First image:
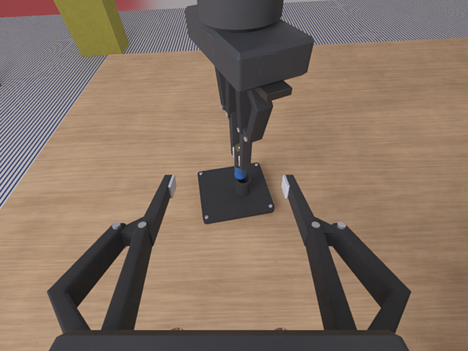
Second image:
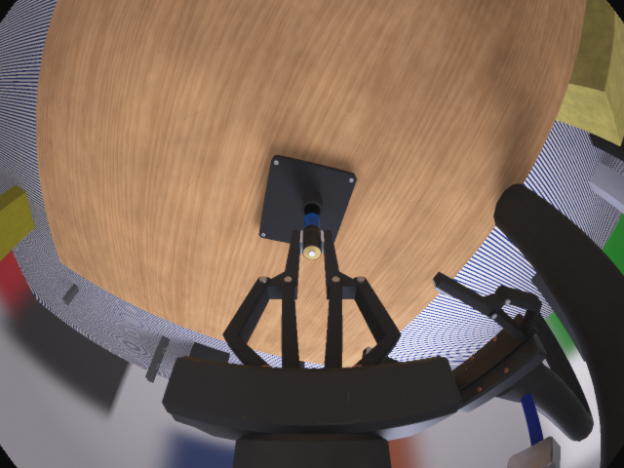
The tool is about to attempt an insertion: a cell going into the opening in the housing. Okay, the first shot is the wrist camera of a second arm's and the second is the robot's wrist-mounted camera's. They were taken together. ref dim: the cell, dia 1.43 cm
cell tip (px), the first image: (240, 175)
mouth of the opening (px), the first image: (243, 178)
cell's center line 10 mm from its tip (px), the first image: (240, 170)
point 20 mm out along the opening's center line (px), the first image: (243, 168)
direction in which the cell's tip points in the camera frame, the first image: [0.04, 0.63, 0.78]
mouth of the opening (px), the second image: (312, 210)
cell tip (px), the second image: (312, 219)
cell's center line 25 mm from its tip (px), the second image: (312, 234)
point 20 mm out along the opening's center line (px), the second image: (312, 221)
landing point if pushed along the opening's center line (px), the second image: (312, 214)
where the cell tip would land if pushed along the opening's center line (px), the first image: (240, 179)
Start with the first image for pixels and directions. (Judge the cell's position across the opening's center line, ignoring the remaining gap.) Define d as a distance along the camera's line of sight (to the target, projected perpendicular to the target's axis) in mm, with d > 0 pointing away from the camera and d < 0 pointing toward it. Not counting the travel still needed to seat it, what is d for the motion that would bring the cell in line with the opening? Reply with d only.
1.9
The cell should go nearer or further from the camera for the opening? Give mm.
Further, 1.9 mm.
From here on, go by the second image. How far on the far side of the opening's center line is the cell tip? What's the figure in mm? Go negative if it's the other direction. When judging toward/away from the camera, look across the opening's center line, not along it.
4.4
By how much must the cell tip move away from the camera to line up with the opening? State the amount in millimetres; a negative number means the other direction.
-4.4
